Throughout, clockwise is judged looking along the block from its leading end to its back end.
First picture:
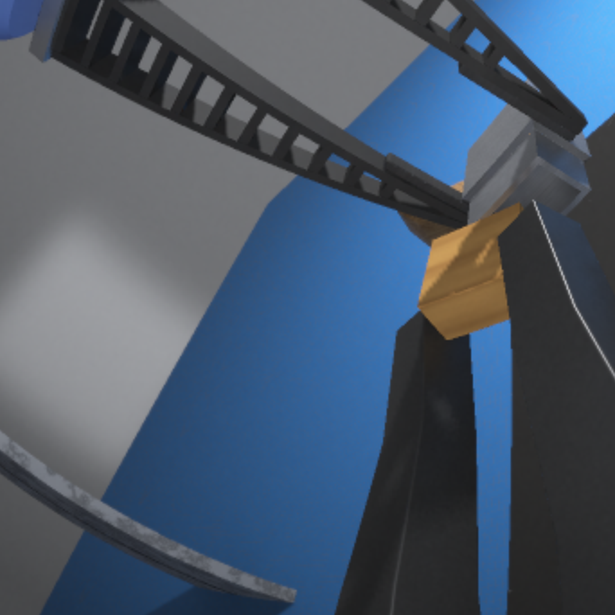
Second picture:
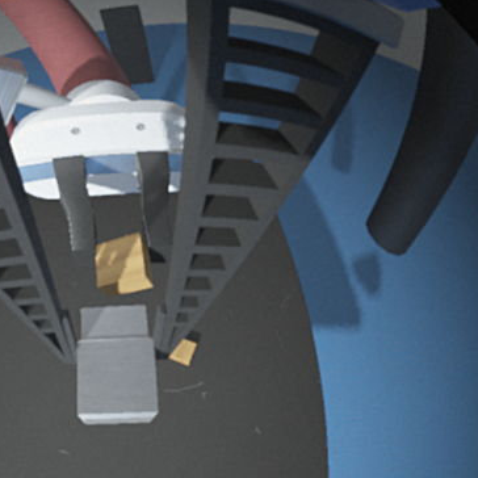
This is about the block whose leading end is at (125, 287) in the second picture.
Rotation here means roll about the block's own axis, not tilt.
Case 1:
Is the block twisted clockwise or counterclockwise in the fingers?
counterclockwise
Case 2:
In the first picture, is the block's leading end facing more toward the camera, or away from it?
away
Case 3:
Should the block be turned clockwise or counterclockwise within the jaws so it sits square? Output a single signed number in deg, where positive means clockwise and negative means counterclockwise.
23
